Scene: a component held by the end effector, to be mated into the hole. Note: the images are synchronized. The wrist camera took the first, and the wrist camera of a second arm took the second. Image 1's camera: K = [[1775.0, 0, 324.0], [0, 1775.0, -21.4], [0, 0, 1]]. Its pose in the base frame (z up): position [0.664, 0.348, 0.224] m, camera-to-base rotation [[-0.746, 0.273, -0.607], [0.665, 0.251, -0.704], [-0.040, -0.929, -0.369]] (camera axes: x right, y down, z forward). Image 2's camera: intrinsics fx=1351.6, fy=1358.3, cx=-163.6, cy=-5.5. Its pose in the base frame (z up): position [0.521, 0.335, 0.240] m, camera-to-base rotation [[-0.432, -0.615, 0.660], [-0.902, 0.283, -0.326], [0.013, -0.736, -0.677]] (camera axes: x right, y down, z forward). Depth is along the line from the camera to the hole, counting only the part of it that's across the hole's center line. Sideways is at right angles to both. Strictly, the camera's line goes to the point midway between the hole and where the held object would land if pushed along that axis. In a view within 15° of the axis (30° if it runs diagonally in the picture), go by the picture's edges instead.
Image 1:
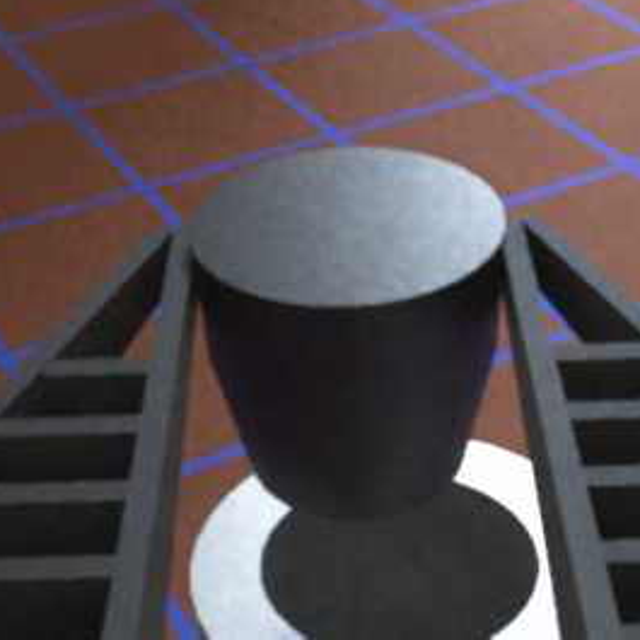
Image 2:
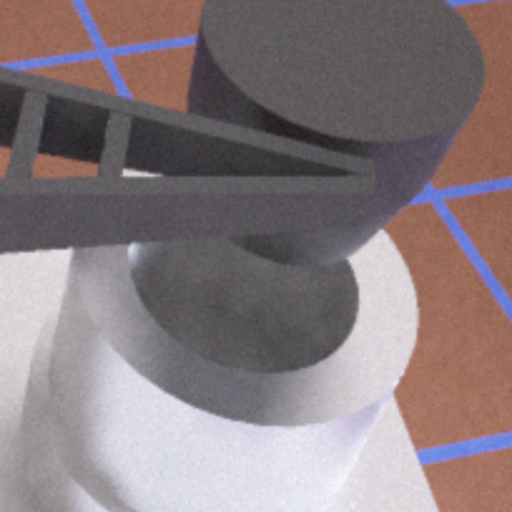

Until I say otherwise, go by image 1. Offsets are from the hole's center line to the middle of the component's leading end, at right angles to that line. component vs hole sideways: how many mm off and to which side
3 mm, left
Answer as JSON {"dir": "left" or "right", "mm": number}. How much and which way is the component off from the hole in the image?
{"dir": "left", "mm": 3}
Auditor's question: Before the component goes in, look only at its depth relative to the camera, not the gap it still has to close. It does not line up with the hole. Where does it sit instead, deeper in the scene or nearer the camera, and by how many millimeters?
Deeper in the scene, 2 mm
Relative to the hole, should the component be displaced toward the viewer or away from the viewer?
Toward the viewer
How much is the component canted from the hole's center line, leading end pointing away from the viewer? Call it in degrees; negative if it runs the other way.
0
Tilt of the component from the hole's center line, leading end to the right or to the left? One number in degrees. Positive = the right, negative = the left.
1
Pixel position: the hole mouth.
(399, 560)
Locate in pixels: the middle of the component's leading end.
(358, 450)
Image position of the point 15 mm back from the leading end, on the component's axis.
(350, 298)
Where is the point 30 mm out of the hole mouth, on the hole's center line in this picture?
(390, 256)
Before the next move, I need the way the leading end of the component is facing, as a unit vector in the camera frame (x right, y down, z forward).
[0.05, 0.93, 0.37]
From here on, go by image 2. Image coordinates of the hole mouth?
(242, 273)
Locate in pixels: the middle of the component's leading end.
(283, 194)
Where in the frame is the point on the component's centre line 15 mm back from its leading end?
(320, 93)
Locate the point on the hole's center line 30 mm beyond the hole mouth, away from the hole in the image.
(313, 78)
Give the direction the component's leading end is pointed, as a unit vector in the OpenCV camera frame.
[-0.01, 0.74, 0.67]
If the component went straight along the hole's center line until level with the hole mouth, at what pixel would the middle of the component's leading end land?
(261, 254)
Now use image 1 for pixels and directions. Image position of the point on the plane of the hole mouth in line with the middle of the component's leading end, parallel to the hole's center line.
(362, 547)
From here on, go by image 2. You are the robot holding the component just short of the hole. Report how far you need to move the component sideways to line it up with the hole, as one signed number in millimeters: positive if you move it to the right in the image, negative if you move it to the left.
-1 mm
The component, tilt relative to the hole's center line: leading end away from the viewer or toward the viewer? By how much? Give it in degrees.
0°
